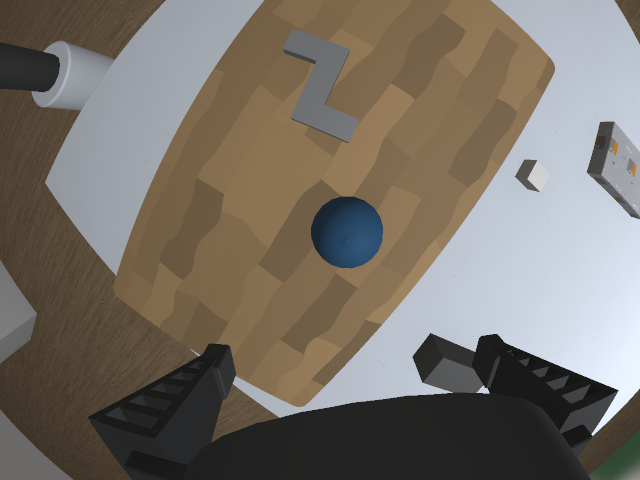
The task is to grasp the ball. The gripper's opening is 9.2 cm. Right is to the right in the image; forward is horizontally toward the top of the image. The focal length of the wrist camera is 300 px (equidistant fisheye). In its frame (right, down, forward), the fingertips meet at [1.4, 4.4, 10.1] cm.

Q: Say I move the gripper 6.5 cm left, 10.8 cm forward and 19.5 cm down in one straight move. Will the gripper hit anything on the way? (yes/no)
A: yes
